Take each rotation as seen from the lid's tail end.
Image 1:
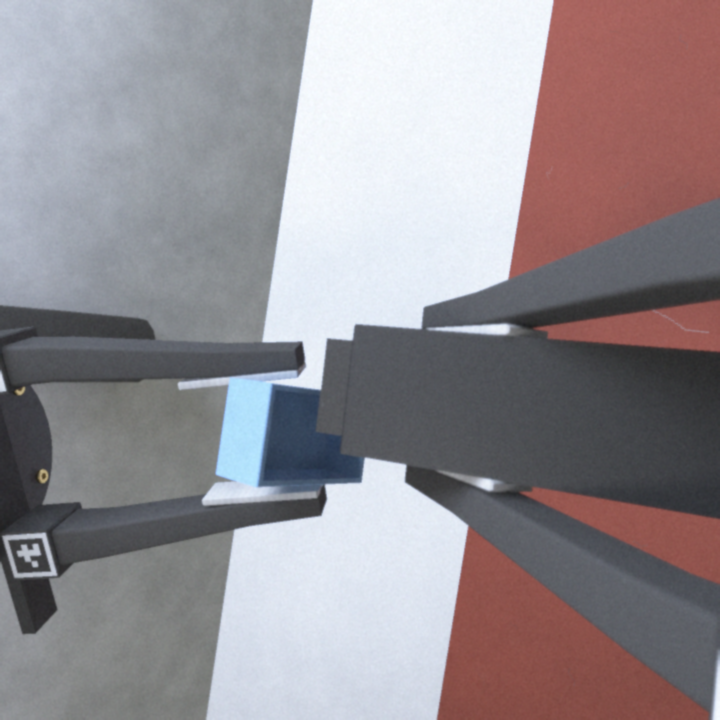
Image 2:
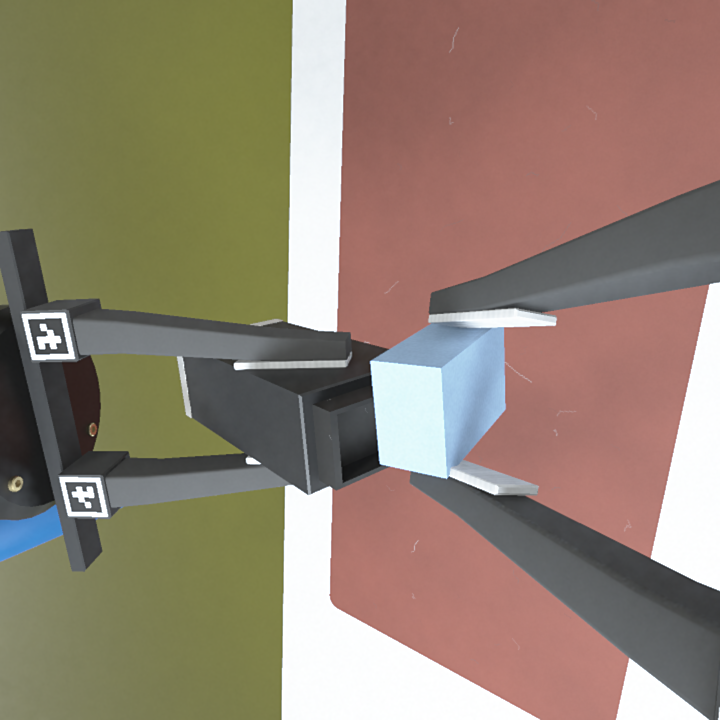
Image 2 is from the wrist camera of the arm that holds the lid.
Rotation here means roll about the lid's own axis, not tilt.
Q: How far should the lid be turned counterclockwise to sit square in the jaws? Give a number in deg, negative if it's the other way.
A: -22.5
